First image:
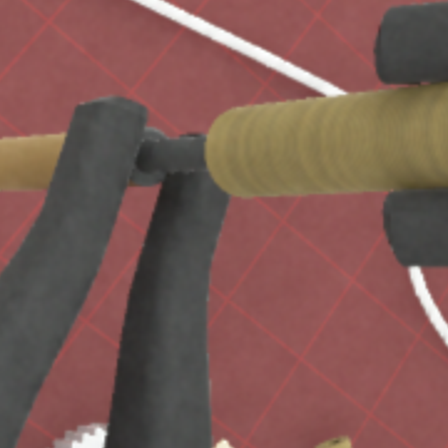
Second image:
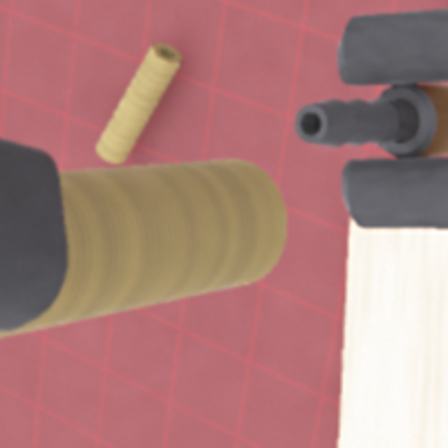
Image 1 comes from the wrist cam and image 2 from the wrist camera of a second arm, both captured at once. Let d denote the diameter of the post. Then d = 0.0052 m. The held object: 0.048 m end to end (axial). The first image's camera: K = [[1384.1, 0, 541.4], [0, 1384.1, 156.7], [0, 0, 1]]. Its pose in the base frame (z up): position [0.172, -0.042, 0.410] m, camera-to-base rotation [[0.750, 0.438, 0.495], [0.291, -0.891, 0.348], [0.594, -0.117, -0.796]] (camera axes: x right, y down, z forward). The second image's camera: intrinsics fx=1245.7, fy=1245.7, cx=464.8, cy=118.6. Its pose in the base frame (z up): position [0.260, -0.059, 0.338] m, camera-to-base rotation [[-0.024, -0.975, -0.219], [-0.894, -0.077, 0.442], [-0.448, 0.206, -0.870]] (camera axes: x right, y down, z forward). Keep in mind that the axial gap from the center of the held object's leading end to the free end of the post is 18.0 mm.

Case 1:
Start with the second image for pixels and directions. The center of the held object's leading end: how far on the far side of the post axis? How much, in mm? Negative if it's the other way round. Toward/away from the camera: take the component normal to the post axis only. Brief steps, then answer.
The second image: leading end at [237, 221], post at [310, 123]
The first image: leading end at [242, 152], post at [223, 152]
Let g be the gap along the axis, d the offset away from the second image's camera, and s the offset downward in the second image
s ≈ 8.6 mm
In the second image it looks 6.7 mm out along the axis: 0.55 g + 0.83 d - 0.05 s = 6.7
In the first image it looks 0.2 mm across the axis (down is positive): -0.94 d - 0.35 s = 0.2
Solving: g = 18.1 mm, d = -3.4 mm
So: -3.4
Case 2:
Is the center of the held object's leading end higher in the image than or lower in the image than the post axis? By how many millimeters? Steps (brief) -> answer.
Leading end at [237, 221], post at [310, 123]
Gap along the axis ≈ 18.0 mm
Pushed straight on, it lands at [345, 205]
Its miss has a component of 84.7 px down in the image
Scale that way ≈ 9.82 px/mm
Offset = 84.7 / 9.82 = 8.6 mm
So: 8.6 mm lower
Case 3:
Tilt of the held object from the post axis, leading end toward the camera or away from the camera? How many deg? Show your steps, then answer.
Leading end at [237, 221]
10 mm back along its center line: [161, 232]
If it were straight, that would be at [162, 232]
The difference has a component of 1.6 px away from the camera
At about 9.68 px/mm, that's 1.6 / 9.68 = 0.2 mm
Its back end leans asin(0.2 / 10) = 1° that way, so its leading end points toward the camera
So: 1° toward
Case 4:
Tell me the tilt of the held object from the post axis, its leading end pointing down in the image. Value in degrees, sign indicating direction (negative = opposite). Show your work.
Leading end at [237, 221]
10 mm back along its center line: [161, 232]
If it were straight, that would be at [162, 232]
The difference has a component of 0.0 px up in the image
At about 12.35 px/mm, that's 0.0 / 12.35 = 0.0 mm
Its back end leans asin(0.0 / 10) = 0° that way
So: 0
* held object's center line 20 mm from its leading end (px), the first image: [346, 143]
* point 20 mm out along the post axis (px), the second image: [185, 128]
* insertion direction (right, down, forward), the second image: [0.44, -0.01, 0.90]
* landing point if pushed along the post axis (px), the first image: [163, 156]
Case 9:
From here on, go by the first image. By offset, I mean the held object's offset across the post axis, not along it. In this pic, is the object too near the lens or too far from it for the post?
Too near
